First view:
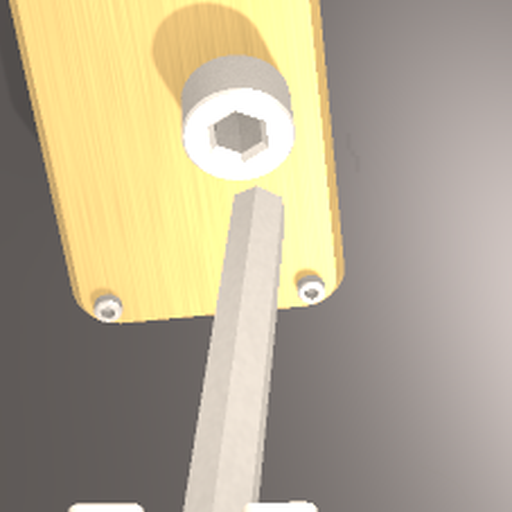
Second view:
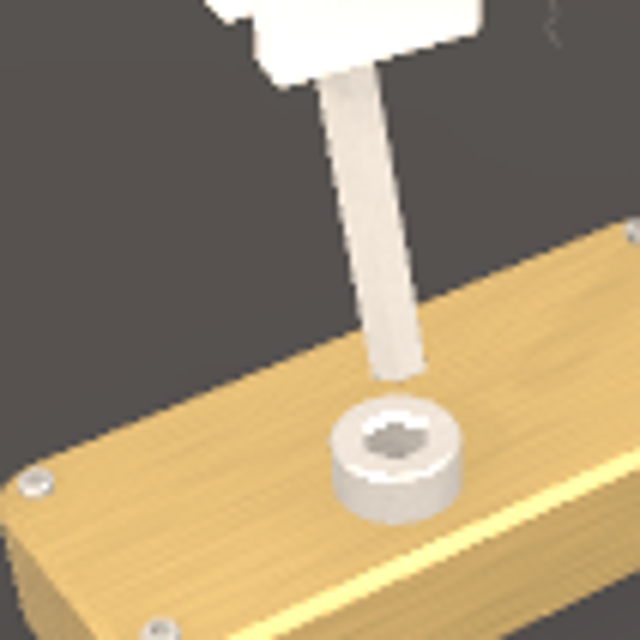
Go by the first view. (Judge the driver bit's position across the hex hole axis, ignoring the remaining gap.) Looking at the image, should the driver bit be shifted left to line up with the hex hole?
Yes

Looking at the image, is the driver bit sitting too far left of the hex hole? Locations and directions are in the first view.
No

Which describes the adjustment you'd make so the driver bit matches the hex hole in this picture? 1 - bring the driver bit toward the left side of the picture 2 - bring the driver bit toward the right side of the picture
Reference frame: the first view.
1

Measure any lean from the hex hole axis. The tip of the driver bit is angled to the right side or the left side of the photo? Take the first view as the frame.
It is angled to the right side.

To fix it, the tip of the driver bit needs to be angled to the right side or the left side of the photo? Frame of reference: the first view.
It needs to be angled to the left side.

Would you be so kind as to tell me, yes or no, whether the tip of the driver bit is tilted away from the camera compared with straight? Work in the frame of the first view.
No
